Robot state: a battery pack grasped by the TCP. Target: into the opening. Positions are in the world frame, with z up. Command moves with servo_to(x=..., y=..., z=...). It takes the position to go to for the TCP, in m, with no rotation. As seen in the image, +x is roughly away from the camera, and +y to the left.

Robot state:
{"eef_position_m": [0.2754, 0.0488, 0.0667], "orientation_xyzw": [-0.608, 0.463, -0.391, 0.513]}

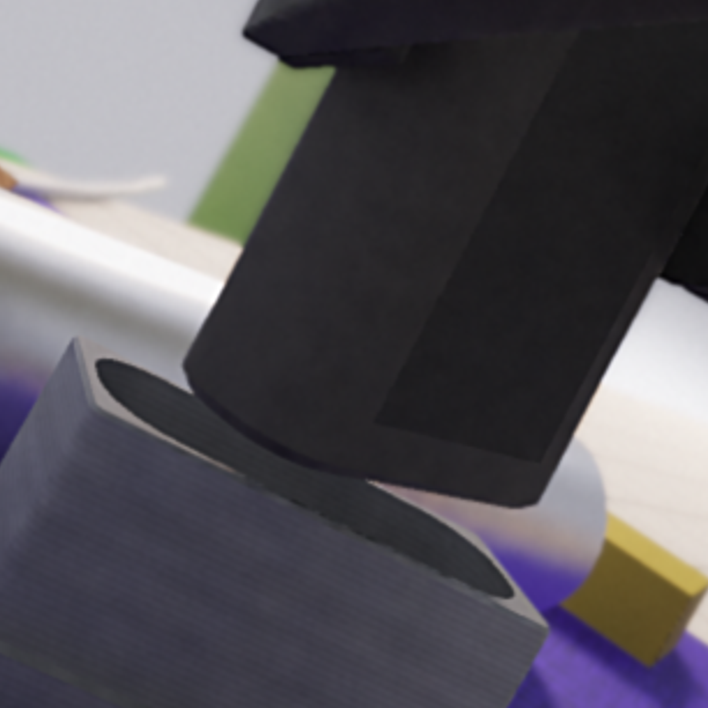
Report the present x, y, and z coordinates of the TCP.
[0.2754, 0.0488, 0.0667]

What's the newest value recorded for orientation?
[-0.608, 0.463, -0.391, 0.513]

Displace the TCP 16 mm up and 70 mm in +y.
servo_to(x=0.2754, y=0.1188, z=0.0827)
